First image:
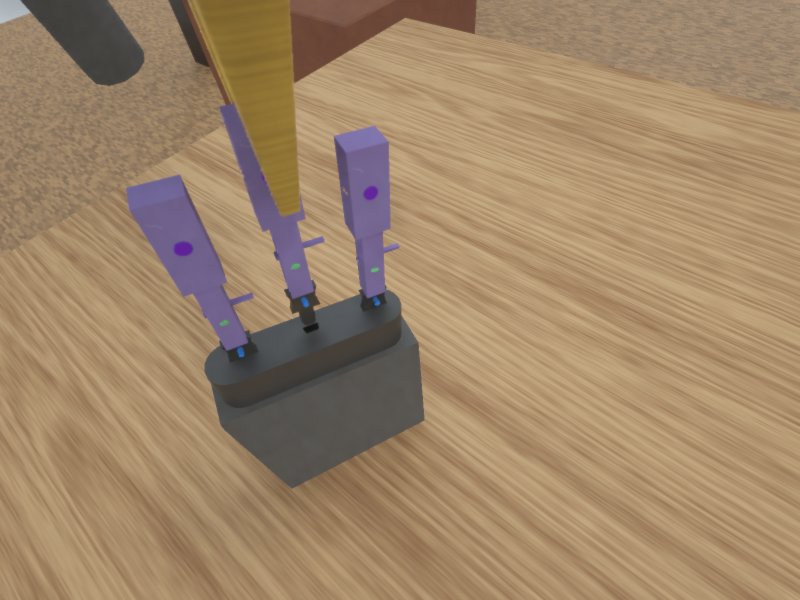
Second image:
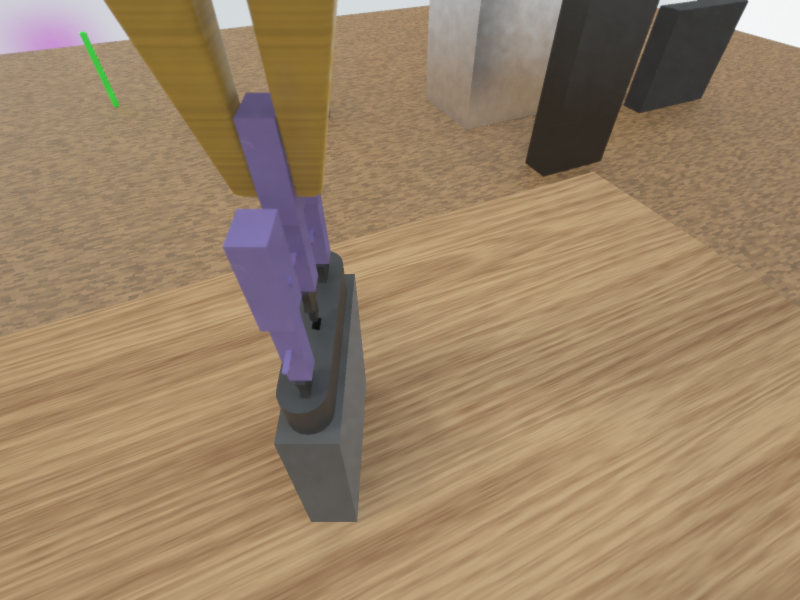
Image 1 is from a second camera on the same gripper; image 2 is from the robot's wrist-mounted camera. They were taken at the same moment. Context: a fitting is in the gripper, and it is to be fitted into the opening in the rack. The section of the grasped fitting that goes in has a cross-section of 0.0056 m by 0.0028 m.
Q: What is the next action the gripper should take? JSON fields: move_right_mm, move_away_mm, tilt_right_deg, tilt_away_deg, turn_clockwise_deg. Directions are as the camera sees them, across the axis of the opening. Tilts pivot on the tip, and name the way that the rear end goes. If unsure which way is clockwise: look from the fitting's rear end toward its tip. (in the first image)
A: {"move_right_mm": 0.0, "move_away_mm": 0.0, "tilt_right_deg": 0, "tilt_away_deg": 0, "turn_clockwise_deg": 0}
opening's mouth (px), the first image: x=311, y=328
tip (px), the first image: x=309, y=322
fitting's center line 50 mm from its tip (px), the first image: x=280, y=216
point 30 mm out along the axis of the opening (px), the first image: x=296, y=274
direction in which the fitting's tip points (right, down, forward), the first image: [0.00, 0.63, 0.78]
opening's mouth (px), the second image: x=316, y=323
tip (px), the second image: x=315, y=317
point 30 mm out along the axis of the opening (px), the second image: x=302, y=269
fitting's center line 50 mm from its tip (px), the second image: x=287, y=211
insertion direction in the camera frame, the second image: [0.00, 0.63, 0.78]
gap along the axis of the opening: 3.8 mm
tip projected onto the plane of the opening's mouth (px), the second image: x=316, y=323
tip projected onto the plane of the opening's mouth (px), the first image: x=311, y=328
